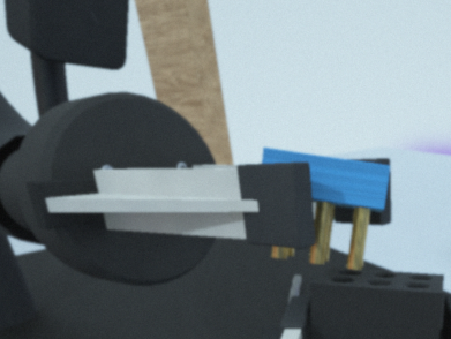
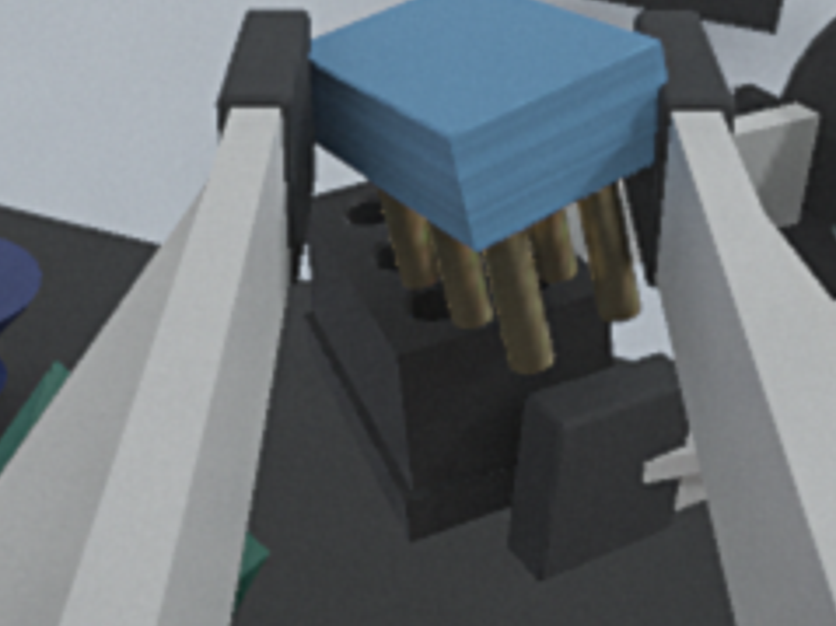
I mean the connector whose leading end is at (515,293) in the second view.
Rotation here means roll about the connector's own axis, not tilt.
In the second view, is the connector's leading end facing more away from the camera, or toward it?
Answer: away
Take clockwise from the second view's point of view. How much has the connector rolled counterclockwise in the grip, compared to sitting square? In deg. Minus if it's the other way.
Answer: 31
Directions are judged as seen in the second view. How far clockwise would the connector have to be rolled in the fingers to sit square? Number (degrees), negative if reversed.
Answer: 31
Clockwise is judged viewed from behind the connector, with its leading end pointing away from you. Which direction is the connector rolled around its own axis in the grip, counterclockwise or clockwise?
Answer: counterclockwise
